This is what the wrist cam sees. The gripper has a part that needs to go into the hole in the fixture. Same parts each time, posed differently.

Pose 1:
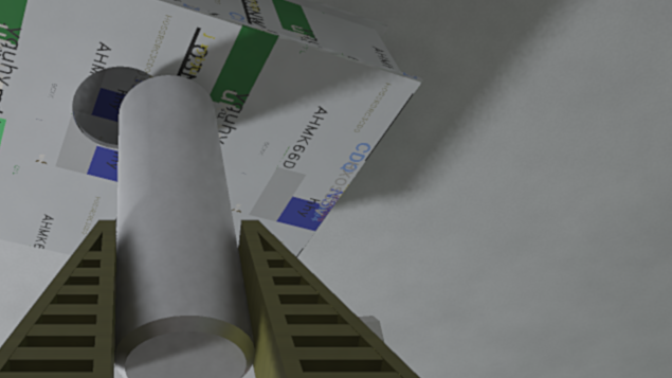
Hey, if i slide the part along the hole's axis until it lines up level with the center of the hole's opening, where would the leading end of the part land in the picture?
(166, 108)

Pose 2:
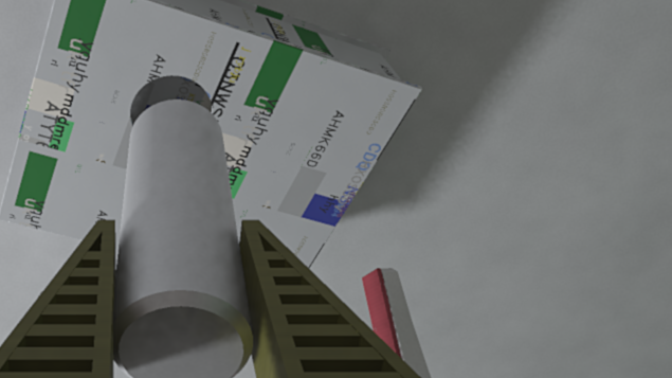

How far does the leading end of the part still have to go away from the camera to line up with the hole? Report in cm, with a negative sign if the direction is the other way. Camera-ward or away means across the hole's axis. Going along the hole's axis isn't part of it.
0.90

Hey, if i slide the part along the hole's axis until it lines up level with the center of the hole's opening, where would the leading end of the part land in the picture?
(170, 89)

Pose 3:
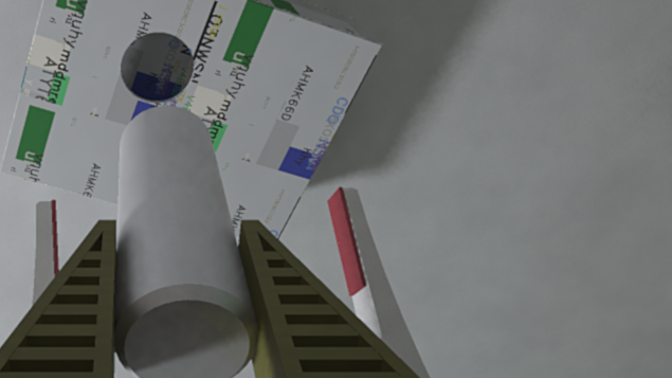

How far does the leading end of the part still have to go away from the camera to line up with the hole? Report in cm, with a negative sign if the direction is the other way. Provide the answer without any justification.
0.00

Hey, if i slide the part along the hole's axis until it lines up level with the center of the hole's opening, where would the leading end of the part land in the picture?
(157, 68)

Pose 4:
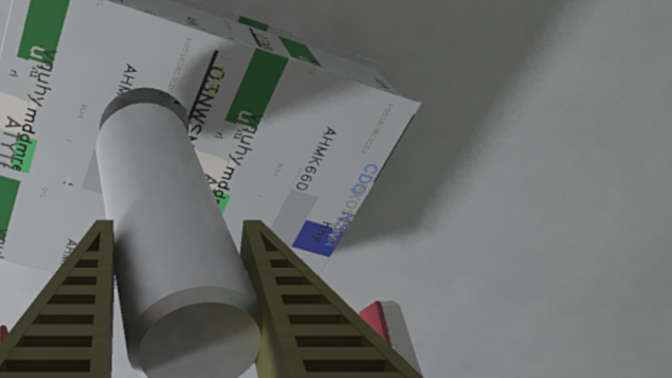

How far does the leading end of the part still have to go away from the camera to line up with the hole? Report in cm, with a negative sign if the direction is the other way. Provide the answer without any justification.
0.16

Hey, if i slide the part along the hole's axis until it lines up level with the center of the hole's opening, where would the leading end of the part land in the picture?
(140, 125)
